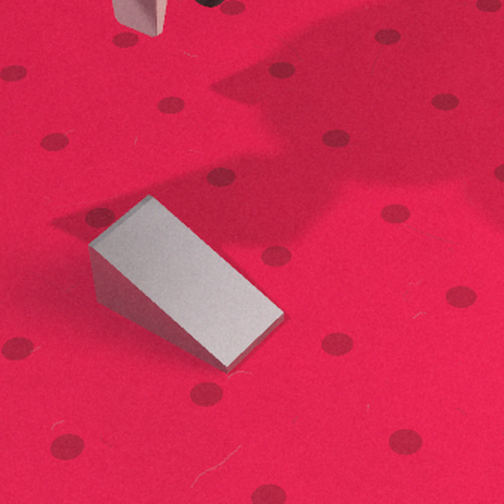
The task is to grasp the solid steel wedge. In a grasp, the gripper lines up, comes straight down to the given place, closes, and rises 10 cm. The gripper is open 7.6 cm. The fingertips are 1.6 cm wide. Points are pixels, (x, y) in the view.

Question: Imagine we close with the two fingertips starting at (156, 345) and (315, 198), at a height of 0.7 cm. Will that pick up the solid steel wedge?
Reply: Yes
